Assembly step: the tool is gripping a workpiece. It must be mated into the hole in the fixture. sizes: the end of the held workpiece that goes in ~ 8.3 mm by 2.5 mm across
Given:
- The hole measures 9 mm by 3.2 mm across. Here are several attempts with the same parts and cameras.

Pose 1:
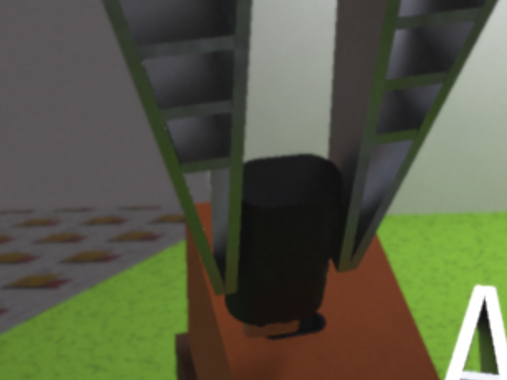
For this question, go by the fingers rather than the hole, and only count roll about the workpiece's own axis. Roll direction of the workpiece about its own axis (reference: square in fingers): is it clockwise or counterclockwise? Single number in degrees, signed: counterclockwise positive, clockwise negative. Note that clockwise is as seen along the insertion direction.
-4

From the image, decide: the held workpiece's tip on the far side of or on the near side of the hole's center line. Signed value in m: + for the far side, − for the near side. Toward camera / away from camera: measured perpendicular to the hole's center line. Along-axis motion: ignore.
-0.0022

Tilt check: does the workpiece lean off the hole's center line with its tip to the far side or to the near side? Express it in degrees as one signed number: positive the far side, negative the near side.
3
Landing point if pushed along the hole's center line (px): [270, 335]
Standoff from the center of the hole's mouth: 0.0014 m

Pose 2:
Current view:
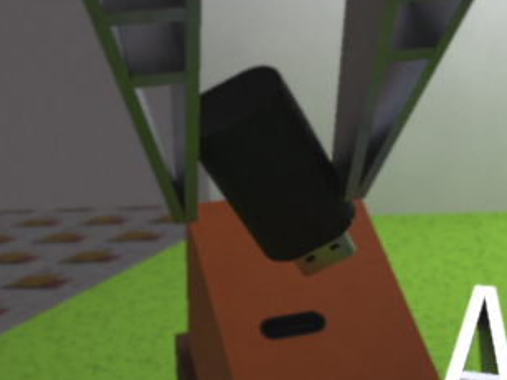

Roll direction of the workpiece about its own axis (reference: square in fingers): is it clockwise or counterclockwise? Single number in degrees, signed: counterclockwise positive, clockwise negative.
-1

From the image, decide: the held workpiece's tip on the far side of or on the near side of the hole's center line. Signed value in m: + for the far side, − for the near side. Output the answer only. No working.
0.0017

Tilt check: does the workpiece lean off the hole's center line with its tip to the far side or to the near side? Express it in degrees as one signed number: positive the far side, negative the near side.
5
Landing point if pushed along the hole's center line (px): [320, 319]
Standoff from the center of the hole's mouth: 0.0130 m

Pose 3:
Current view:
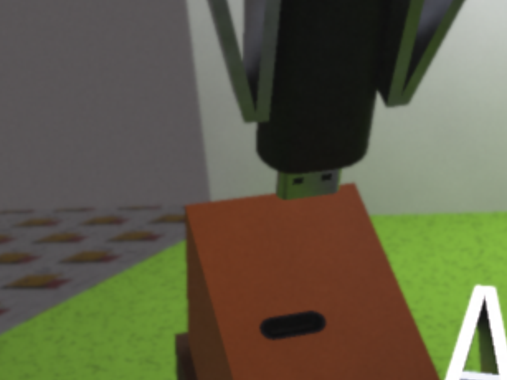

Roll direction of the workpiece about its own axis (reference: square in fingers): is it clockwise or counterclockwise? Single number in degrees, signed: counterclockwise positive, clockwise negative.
0

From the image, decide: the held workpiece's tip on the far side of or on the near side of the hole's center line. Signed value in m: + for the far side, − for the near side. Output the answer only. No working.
0.0000

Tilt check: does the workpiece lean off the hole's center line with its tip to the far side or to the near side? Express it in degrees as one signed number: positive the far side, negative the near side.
0
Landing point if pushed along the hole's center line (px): [293, 325]
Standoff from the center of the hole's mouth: 0.0273 m

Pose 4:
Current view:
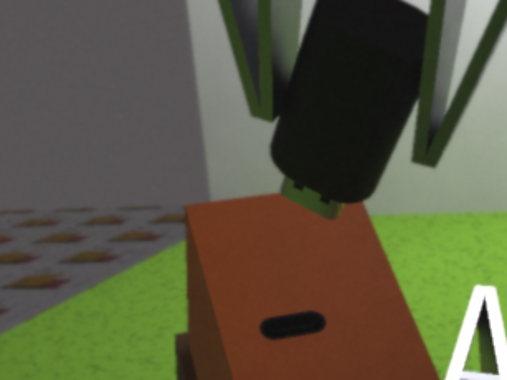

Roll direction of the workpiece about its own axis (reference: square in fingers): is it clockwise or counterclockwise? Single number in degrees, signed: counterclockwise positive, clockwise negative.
-1

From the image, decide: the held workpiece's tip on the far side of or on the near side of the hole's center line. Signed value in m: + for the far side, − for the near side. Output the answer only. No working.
-0.0013

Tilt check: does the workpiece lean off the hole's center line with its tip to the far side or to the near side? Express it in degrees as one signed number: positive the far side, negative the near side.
7
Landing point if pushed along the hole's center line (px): [295, 332]
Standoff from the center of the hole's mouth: 0.0267 m

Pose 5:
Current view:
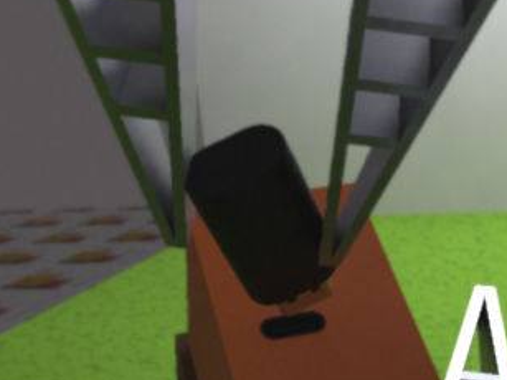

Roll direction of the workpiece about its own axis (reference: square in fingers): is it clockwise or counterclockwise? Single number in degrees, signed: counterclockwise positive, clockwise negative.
26

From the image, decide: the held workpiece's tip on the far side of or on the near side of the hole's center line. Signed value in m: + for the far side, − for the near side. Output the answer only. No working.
0.0008

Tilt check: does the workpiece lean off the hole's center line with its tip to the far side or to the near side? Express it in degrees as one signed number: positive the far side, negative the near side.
7
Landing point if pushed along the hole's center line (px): [305, 322]
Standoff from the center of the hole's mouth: 0.0049 m

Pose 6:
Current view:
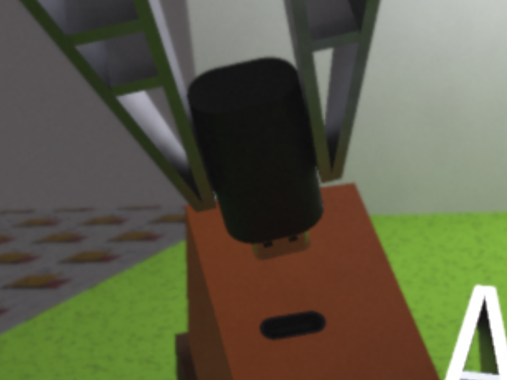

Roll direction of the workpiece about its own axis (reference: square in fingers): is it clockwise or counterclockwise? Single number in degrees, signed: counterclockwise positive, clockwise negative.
0

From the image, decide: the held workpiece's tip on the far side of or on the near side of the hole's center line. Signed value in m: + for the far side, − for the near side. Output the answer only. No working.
0.0058

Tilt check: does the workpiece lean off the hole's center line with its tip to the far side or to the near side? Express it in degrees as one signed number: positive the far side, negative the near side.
4
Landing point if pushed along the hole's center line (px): [278, 293]
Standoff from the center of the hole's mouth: 0.0098 m
